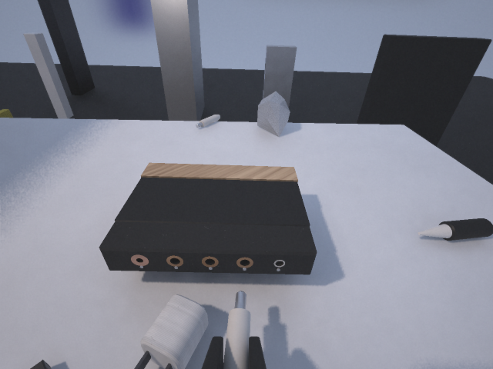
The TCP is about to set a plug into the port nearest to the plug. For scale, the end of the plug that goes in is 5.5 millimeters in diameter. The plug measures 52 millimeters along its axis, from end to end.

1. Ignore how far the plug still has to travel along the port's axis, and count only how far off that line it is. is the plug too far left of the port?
yes
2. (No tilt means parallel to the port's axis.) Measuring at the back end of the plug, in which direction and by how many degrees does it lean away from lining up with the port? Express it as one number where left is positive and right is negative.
+3°
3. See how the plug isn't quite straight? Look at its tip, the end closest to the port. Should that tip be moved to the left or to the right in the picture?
Left
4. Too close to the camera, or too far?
Too far.
